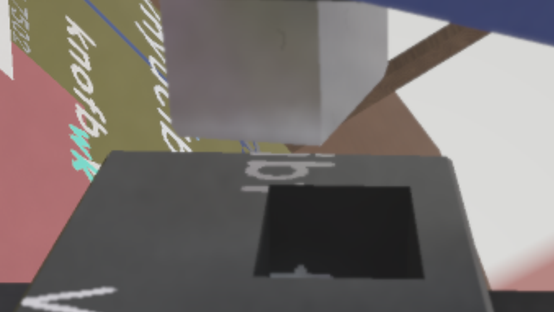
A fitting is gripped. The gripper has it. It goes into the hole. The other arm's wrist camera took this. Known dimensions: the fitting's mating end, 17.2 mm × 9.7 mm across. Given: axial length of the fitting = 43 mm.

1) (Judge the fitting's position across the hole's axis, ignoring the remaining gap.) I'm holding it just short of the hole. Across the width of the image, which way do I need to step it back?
To the right.
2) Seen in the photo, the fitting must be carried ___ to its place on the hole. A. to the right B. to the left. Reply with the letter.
A
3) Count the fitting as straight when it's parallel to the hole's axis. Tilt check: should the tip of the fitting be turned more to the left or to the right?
left
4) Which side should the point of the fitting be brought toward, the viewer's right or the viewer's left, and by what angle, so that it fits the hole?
The viewer's left, 2°
